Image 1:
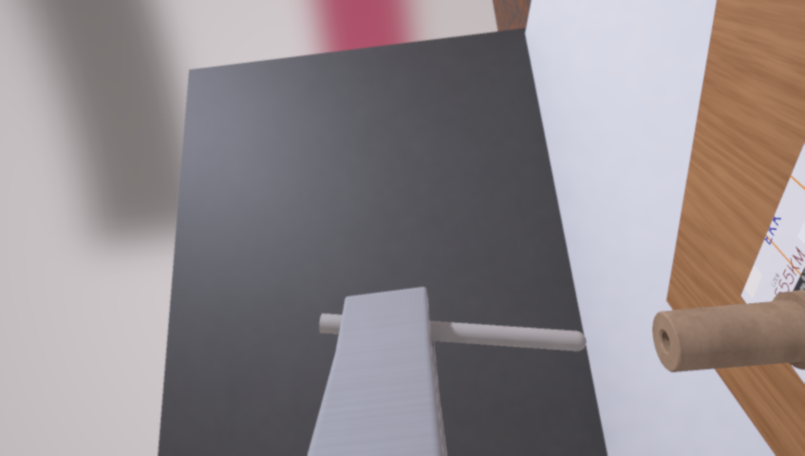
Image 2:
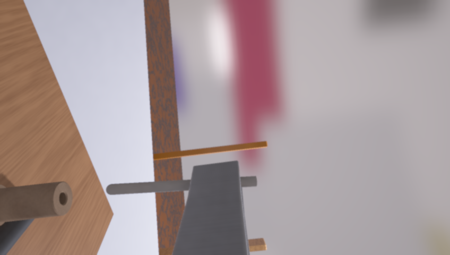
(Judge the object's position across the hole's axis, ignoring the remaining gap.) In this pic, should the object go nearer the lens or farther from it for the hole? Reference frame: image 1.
Nearer
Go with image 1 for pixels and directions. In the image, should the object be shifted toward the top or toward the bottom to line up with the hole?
Toward the bottom
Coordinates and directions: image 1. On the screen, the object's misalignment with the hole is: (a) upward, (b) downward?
(a) upward
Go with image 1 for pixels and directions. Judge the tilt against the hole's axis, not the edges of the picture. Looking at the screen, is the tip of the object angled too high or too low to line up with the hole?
Too low
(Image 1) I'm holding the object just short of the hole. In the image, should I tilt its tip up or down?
Up
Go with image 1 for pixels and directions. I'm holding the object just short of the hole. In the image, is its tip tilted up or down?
Down
